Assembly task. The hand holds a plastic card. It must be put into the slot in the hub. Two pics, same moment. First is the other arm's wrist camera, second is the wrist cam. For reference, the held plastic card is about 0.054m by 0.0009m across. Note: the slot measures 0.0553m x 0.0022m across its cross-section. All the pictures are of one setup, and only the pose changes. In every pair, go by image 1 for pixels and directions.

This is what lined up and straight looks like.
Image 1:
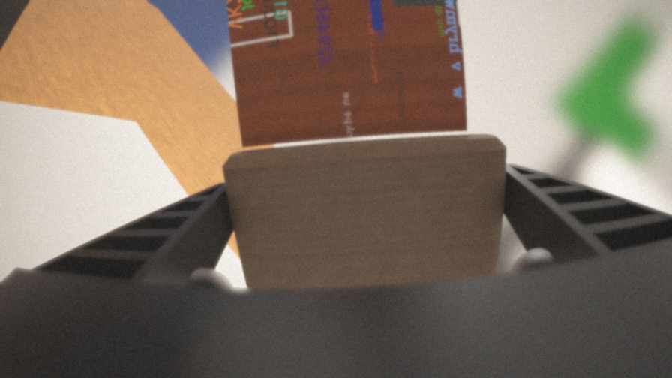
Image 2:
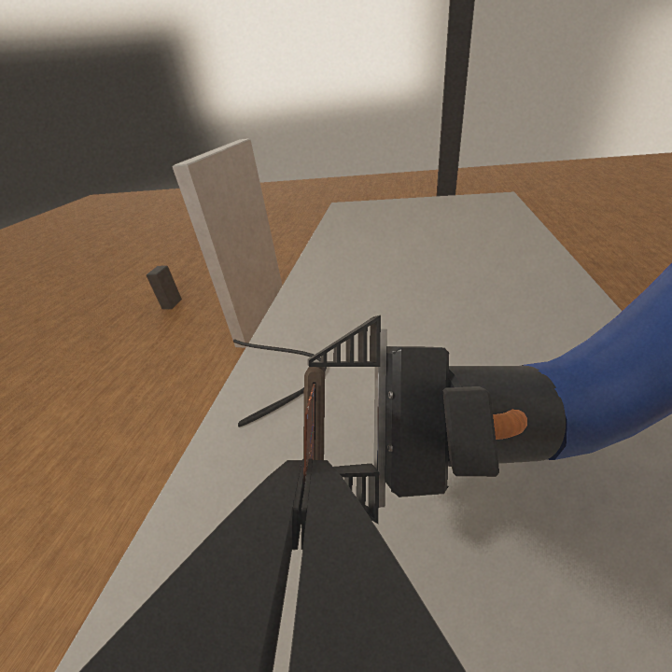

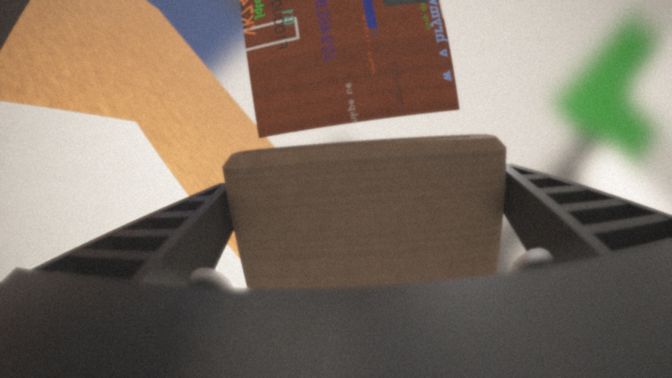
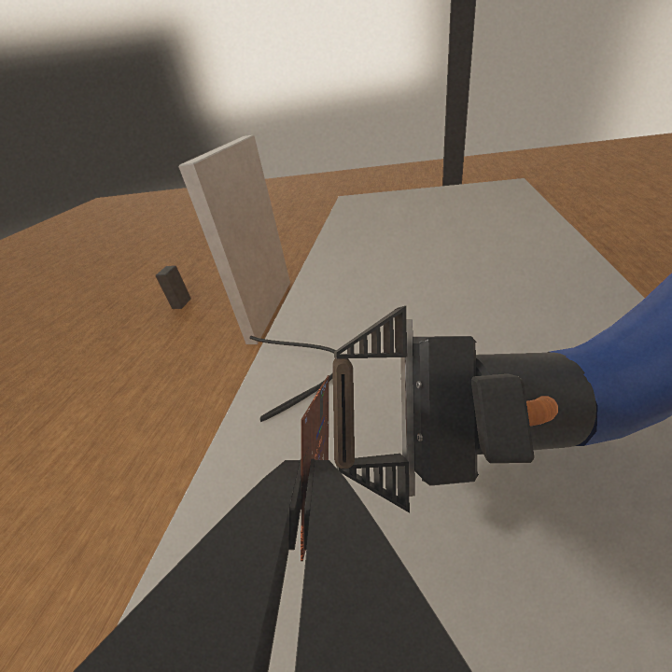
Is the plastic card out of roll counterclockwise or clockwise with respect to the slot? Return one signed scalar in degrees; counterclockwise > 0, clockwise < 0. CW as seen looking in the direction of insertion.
-1.7

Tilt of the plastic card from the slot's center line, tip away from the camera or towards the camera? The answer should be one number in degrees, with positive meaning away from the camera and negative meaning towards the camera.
-5.7

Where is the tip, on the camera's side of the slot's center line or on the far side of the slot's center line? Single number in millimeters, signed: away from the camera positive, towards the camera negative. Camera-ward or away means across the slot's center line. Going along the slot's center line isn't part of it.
+9.6

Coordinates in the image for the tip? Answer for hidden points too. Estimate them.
(357, 122)

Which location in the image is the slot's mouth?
(354, 142)

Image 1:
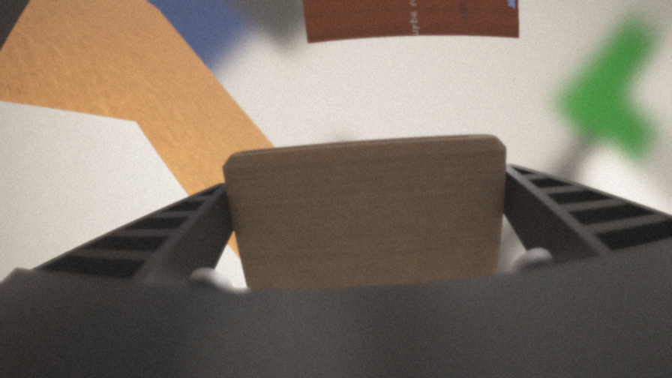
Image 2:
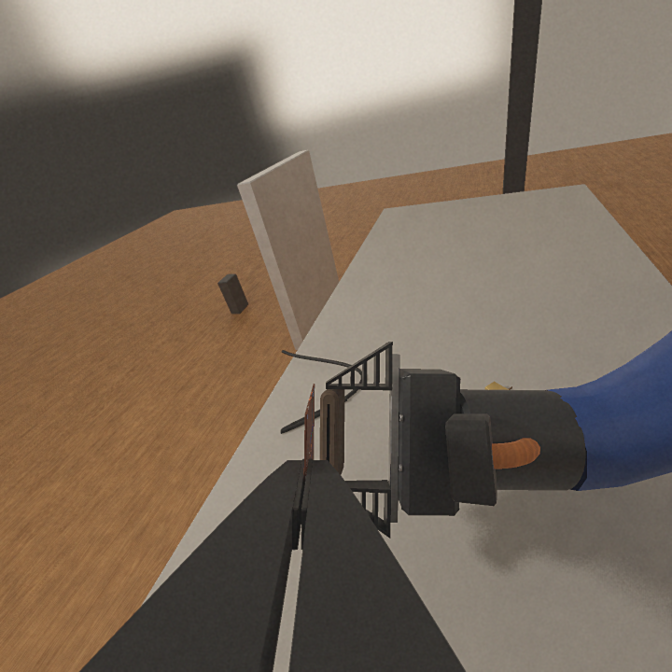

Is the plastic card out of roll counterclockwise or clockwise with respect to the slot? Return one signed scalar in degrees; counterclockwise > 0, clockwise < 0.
0.0

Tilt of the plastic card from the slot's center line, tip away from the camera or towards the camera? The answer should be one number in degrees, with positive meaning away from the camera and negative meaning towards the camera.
+10.4

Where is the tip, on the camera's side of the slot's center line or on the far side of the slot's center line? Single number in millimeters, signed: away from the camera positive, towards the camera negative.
+6.4

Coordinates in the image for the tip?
(418, 36)

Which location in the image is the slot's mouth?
(354, 142)

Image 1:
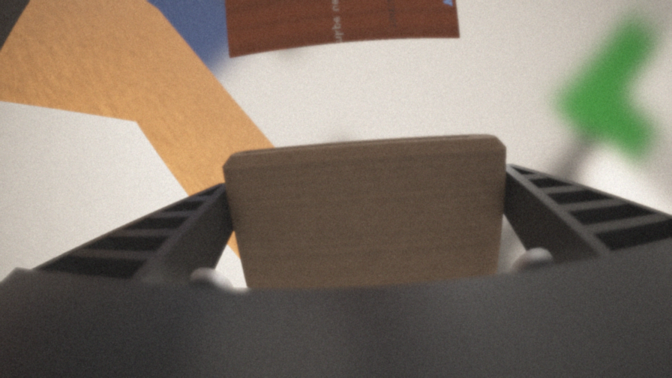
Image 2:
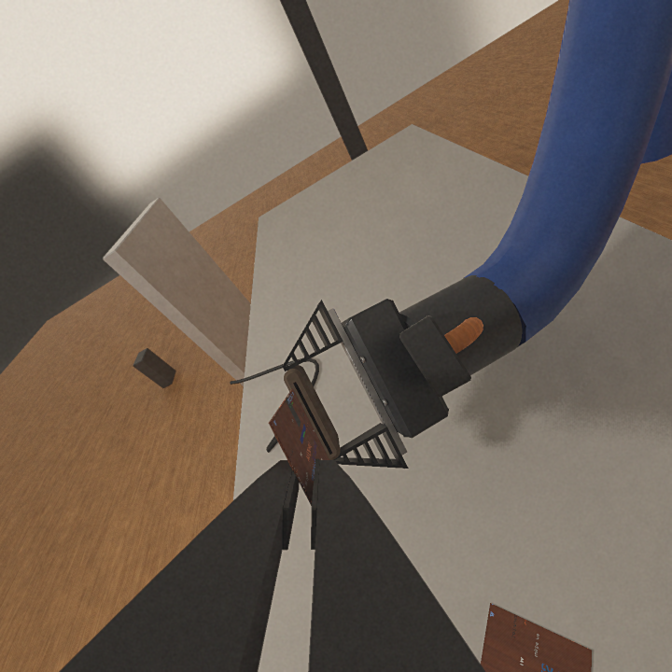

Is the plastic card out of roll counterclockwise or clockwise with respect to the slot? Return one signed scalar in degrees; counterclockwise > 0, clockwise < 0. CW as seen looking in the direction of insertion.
0.0

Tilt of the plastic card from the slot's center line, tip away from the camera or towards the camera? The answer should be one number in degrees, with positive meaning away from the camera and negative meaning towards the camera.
0.0

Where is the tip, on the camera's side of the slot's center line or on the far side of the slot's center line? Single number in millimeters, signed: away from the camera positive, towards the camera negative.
-0.3

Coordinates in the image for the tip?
(343, 42)

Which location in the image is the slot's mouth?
(354, 142)
